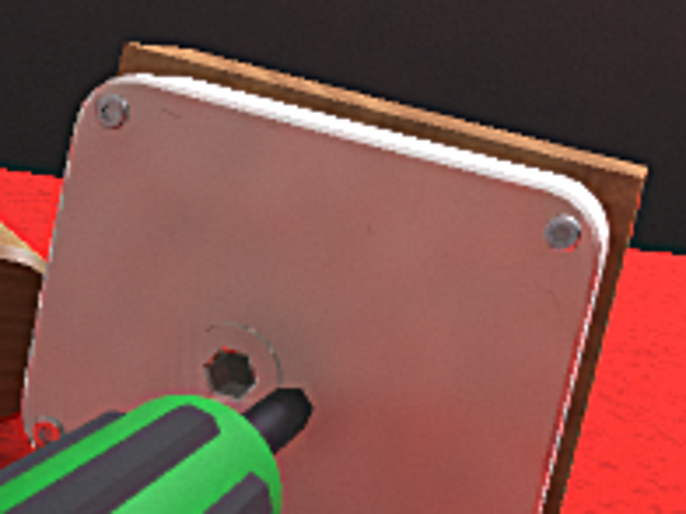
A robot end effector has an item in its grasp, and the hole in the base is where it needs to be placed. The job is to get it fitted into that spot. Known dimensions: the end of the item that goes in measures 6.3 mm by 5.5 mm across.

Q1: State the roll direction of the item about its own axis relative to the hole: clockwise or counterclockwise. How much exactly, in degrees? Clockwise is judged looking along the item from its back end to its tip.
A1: 15 deg counterclockwise

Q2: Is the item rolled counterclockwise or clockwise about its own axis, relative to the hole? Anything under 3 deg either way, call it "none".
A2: Counterclockwise

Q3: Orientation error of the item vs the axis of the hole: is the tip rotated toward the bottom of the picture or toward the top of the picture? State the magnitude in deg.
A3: 0 deg

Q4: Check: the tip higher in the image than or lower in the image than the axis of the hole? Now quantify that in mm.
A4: 4 mm lower
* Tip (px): [291, 407]
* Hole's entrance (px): [230, 375]
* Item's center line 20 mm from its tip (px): [244, 444]
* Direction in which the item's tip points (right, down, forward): [0.04, 0.02, 1.00]
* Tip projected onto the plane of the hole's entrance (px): [294, 405]
